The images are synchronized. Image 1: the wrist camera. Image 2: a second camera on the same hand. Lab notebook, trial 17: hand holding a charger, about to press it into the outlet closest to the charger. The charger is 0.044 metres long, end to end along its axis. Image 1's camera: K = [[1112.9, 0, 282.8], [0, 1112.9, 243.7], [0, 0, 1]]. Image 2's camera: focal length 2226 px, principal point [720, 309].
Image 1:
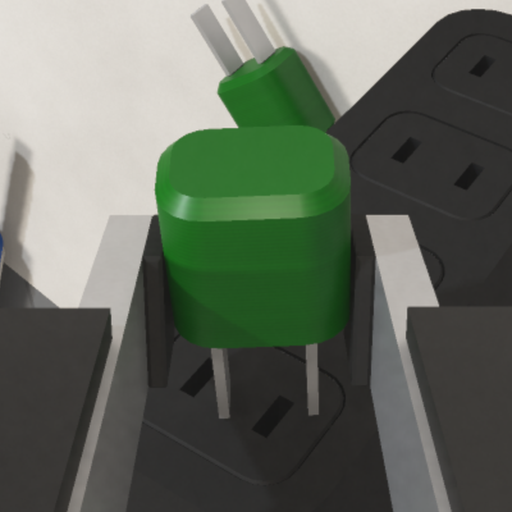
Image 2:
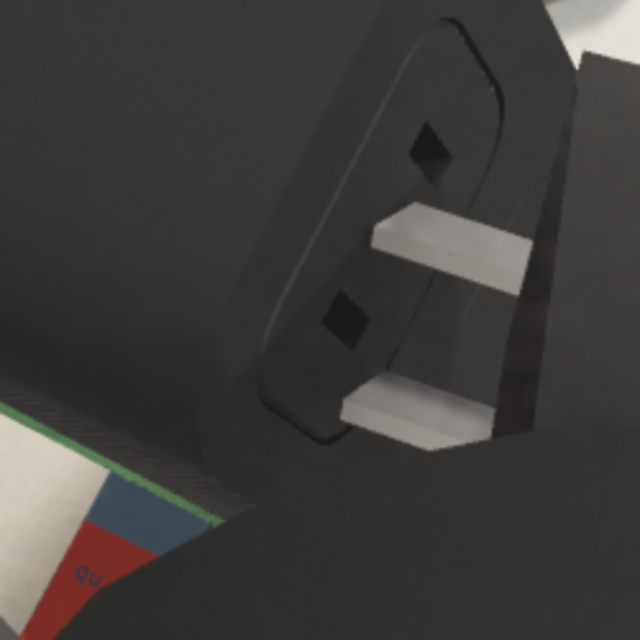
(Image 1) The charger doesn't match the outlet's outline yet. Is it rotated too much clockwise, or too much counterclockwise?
It's rotated too much counterclockwise.
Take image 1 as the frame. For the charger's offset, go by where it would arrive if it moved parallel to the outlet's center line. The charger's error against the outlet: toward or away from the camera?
Toward
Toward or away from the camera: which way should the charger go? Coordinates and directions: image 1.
Away from the camera
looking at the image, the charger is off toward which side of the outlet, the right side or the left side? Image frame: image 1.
the right side
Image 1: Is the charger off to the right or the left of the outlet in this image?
The right
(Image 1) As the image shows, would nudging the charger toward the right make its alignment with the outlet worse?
Yes
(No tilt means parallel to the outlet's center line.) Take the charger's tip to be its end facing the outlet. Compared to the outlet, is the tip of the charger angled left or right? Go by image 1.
Right.
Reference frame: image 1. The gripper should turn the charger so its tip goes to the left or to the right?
So the tip goes to the left.
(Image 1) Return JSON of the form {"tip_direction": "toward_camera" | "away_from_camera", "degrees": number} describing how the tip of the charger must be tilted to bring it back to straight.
{"tip_direction": "away_from_camera", "degrees": 3}
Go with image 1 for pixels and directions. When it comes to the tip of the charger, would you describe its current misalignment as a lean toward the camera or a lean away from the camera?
Toward
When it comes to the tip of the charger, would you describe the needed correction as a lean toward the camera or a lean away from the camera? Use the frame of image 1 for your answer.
Away
